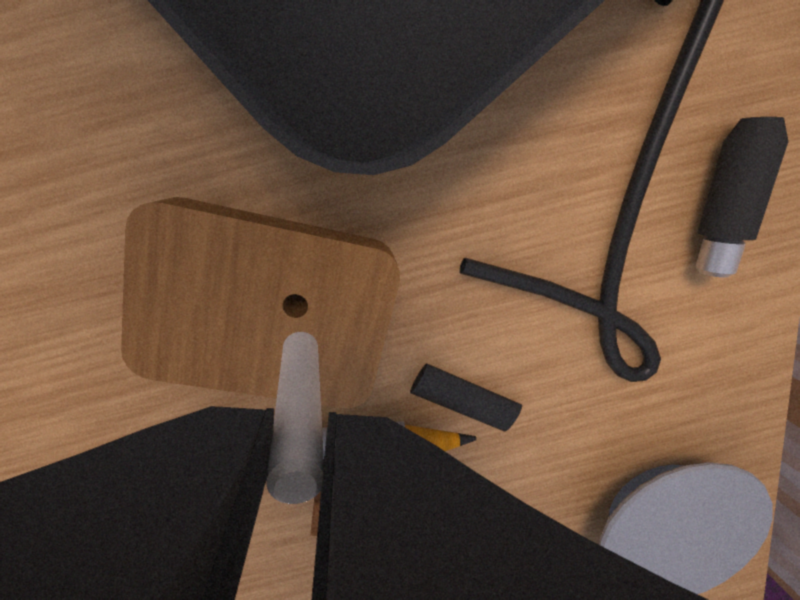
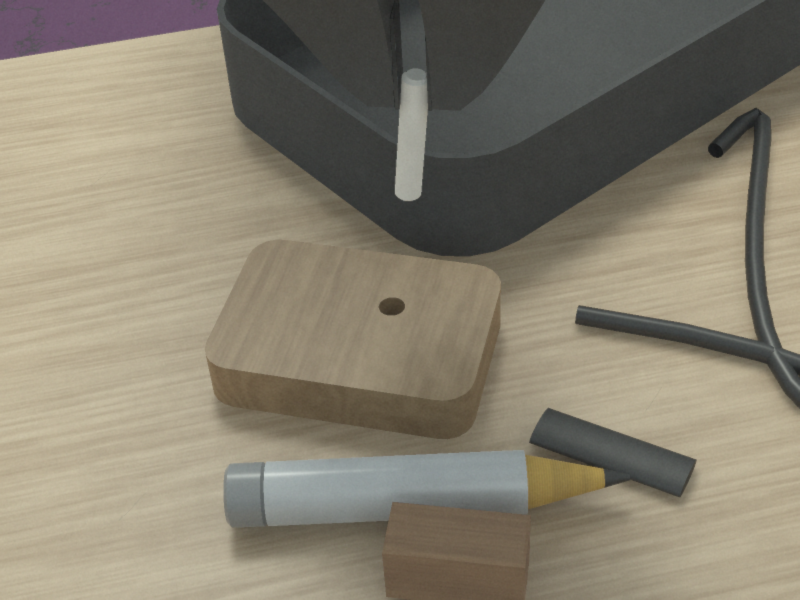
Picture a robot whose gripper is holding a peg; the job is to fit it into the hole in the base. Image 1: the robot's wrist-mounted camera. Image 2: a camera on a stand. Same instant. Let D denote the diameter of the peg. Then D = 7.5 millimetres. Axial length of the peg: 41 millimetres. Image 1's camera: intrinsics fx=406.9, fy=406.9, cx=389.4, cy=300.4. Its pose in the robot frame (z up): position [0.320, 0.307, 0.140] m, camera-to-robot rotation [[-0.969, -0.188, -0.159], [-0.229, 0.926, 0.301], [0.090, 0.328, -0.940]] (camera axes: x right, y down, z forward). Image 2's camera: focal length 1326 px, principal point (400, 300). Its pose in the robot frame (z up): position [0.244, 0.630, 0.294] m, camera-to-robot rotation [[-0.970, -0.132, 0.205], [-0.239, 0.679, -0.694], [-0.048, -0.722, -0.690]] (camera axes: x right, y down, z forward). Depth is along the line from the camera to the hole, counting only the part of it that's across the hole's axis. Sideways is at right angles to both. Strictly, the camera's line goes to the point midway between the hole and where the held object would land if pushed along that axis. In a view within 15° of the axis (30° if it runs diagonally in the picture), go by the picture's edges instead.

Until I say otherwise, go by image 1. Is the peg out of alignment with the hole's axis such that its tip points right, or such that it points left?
Left

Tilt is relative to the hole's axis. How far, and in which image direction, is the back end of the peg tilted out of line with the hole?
6° to the right

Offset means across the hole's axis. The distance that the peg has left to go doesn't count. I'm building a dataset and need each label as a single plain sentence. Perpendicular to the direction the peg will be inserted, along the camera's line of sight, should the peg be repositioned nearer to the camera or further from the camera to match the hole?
It should be repositioned further from the camera.

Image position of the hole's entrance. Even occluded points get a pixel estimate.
(295, 306)

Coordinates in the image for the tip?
(300, 345)

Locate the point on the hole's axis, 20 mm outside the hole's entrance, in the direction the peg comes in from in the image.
(285, 331)

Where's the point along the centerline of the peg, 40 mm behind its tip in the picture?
(296, 479)

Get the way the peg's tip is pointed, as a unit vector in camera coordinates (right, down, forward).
[-0.19, -0.34, 0.92]

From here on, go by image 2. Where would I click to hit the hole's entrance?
(391, 306)

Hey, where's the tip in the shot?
(407, 195)

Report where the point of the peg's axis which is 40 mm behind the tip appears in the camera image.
(415, 78)

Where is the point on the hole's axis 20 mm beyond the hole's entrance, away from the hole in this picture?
(388, 257)

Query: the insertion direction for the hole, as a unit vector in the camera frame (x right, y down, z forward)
[0.05, 0.72, 0.69]

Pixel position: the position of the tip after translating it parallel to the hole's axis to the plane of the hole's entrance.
(413, 295)

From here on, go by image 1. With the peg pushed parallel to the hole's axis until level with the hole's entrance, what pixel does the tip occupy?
(315, 291)

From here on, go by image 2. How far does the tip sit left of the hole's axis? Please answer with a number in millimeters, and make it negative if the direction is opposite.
-6.7
